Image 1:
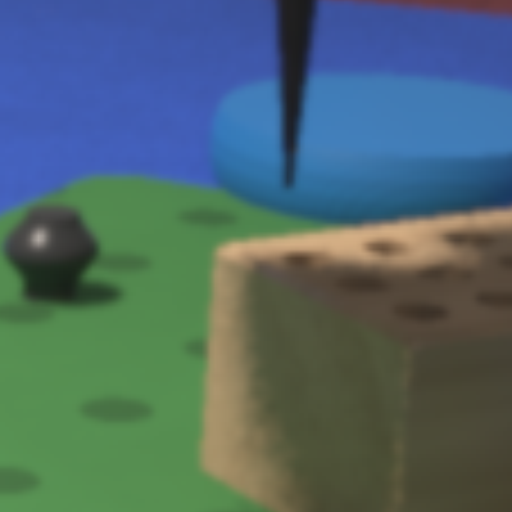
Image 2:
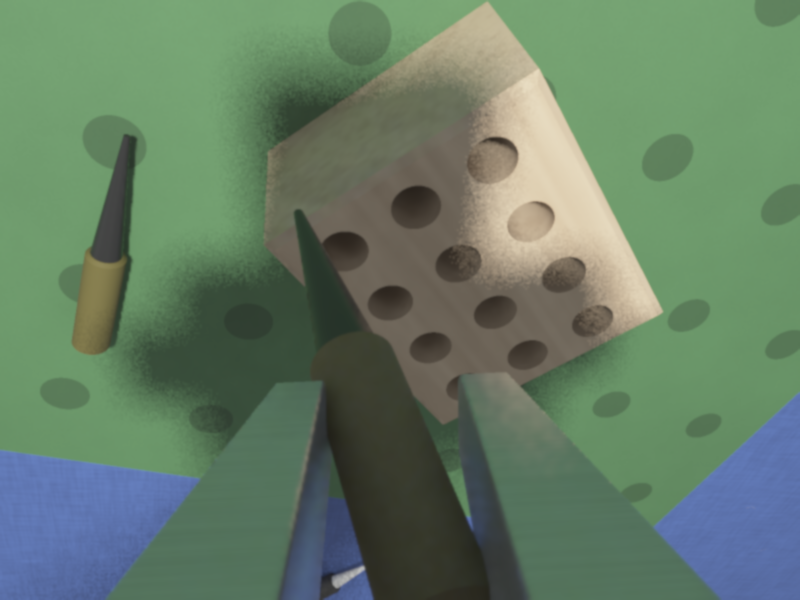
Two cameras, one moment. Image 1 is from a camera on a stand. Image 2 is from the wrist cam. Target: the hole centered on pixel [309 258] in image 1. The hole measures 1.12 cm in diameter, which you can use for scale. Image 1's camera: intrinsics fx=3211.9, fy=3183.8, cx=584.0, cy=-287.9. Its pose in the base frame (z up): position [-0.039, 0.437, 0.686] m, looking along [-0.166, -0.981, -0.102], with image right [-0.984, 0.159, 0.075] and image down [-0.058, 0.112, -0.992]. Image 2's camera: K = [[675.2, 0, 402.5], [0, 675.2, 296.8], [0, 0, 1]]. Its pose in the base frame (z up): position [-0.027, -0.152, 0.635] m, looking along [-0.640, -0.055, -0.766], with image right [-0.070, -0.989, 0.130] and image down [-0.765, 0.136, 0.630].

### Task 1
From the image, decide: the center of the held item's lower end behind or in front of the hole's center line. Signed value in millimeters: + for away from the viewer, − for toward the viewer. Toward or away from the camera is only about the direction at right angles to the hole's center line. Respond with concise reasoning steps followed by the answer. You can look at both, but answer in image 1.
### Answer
Image 1: tip at (288, 188), hole at (309, 258)
Image 2: tip at (298, 213), hole at (492, 160)
Let g be the gap along the axis, d the offset away from image 1's camera, and s the offset to the right in image 1
s ≈ -5.0 mm
In image 1 it looks 12.7 mm out along the axis: 0.96 g + 0.27 d = 12.7
In image 2 it looks -33.4 mm across the axis (right is positive): 0.88 d - 0.48 s = -33.4
Solving: g = 24.7 mm, d = -40.7 mm
Answer: -40.7
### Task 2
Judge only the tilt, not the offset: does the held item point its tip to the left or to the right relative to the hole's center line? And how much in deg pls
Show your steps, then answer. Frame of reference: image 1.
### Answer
Tip at (288, 188)
30 mm back along its center line: (295, 26)
If it were straight, that would be at (299, 30)
The difference has a component of 4.1 px to the left
At about 5.44 px/mm, that's 4.1 / 5.44 = 0.8 mm
Its tail end leans asin(0.8 / 30) = 2° that way, so its tip points to the right
Answer: 2 deg right
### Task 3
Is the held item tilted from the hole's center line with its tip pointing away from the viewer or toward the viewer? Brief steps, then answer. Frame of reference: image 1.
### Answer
If it were straight, the held item would be seen about 75° from end-on
It's seen about 85° from end-on
Its tail end leans 85 - 75 = 10° away from the viewer, so its tip points toward the viewer
Answer: Toward
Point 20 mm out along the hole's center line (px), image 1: (316, 160)
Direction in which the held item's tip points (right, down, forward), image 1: [-0.04, 1.00, -0.06]
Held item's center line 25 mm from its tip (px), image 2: (329, 298)
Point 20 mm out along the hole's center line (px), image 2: (517, 210)
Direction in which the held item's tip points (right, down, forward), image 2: [-0.29, -0.59, 0.75]
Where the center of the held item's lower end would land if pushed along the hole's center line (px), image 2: (297, 147)
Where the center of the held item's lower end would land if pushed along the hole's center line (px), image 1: (279, 317)
